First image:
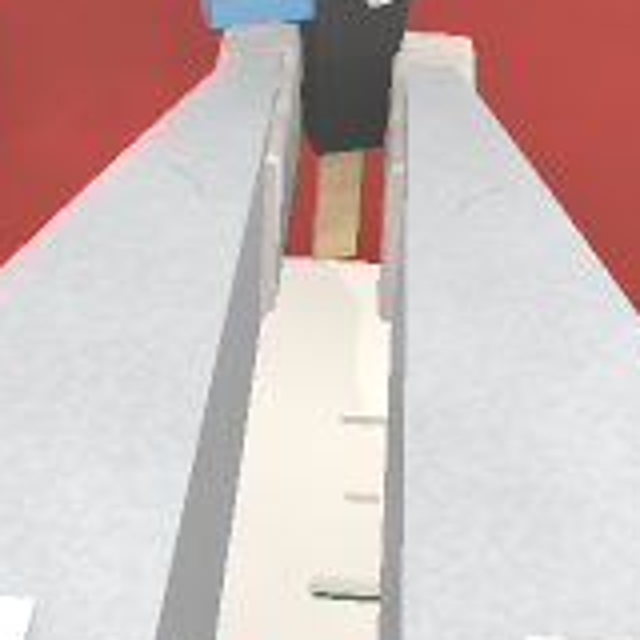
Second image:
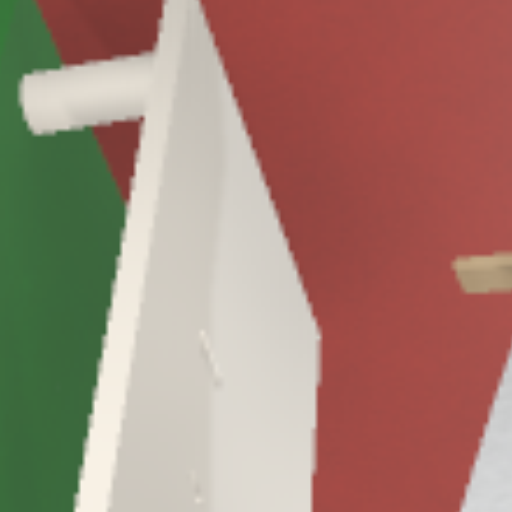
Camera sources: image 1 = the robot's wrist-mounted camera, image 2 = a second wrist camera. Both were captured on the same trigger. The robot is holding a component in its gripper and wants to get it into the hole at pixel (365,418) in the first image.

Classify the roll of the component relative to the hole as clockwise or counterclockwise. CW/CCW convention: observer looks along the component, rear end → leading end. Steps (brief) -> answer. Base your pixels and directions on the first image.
Across its leading end, its midline runs from (312, 259) to (354, 252)
Matched to the hole, that would run from (312, 254) to (355, 257)
So it's rolled about 21° counterclockwise
Answer: Counterclockwise

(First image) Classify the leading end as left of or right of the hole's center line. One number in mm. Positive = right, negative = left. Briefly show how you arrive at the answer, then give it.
Leading end at (333, 256), hole at (365, 418)
Gap along the axis ≈ 19.8 mm
Pushed straight in, it lands at (323, 415)
Its miss has a component of 42.4 px left
Scale that way ≈ 9.25 px/mm
Offset = 42.4 / 9.25 = 4.6 mm
Answer: -4.6

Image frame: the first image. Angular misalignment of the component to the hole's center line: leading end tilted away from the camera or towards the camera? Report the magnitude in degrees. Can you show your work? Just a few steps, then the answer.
If it were straight, the component would be seen about 57° from end-on
It's seen about 53° from end-on
Its rear end leans 57 - 53 = 4° towards the camera, so its leading end points away from the camera
Answer: Away, 4 degrees

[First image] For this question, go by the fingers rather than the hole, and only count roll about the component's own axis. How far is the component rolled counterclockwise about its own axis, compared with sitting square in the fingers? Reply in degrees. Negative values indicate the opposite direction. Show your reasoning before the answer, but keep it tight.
Across its leading end, its midline runs from (312, 259) to (354, 252)
Square in the fingers, that would run from (312, 254) to (355, 257)
So it's rolled about 21° counterclockwise
Answer: 21
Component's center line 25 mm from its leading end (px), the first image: (348, 46)
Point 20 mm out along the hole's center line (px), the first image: (377, 257)
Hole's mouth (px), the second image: (209, 360)
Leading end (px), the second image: (460, 276)
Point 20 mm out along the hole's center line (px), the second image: (475, 319)
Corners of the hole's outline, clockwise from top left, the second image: (200, 328), (220, 375), (219, 391), (198, 345)
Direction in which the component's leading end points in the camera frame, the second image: [-0.99, 0.10, 0.13]
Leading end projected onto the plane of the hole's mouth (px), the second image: (191, 318)
